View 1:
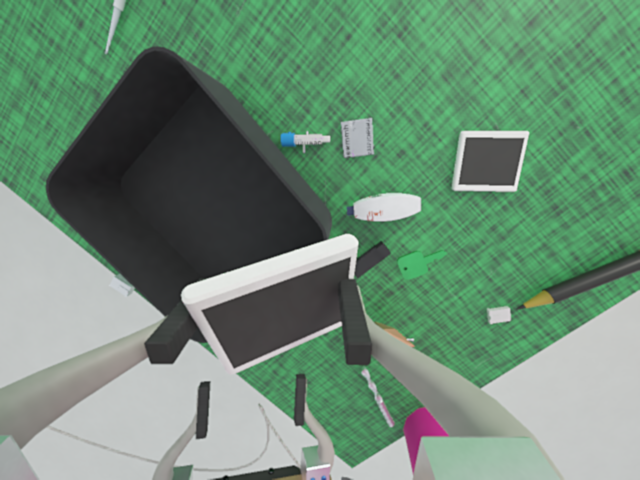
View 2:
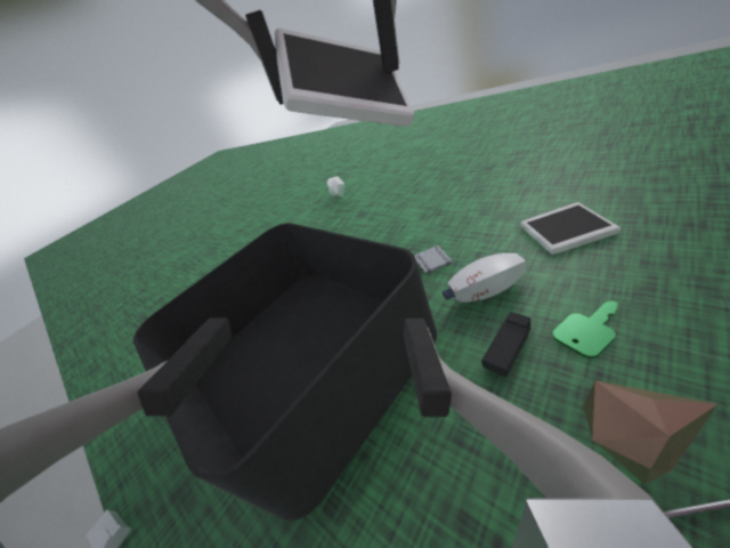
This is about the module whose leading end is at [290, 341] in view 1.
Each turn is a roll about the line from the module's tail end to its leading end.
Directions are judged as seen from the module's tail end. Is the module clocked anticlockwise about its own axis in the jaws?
Yes
